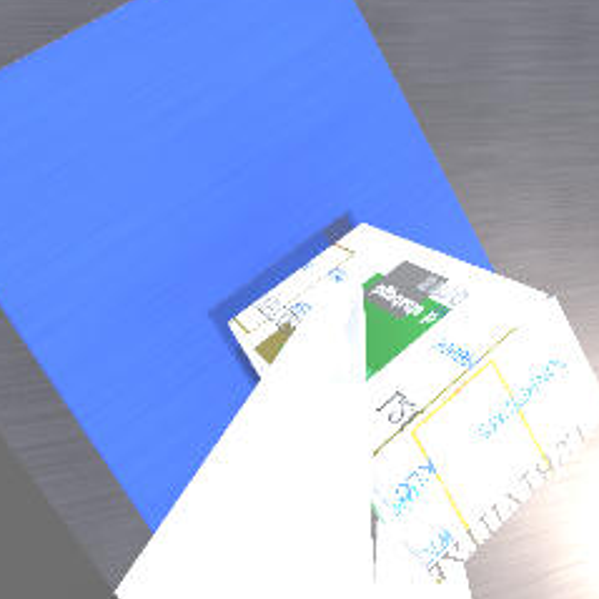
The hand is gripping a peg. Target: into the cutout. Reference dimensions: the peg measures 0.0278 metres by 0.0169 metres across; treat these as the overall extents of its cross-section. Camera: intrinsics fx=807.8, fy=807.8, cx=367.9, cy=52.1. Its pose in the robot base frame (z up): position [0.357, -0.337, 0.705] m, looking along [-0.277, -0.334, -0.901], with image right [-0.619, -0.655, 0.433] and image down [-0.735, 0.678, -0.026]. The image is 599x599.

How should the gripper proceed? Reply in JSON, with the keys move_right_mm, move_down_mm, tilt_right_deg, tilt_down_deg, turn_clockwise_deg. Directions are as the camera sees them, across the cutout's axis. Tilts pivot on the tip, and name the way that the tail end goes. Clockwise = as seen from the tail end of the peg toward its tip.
{"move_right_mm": -0.2, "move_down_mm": 0.1, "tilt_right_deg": 0, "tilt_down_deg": 0, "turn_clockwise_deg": 0}
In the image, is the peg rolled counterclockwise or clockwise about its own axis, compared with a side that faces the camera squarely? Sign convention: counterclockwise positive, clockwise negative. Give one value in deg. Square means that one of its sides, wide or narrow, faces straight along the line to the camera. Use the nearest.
-22
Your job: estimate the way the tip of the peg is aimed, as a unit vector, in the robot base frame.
[0.00, 0.00, -1.00]
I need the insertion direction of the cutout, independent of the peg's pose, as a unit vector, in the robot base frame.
[0.00, 0.00, -1.00]
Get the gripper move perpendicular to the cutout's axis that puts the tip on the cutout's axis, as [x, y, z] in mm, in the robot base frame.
[0.1, 0.2, 0.0]
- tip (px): (321,311)
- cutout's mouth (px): (306,302)
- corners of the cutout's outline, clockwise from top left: (212,312), (347,214), (391,293), (263,395)
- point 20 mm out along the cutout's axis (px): (353,335)
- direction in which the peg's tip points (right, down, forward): [-0.43, 0.03, 0.90]
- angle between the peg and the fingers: 31 degrees
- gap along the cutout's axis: 6 mm
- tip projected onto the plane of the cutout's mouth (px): (307,302)
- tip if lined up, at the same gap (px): (320,312)
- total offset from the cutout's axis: 0 mm
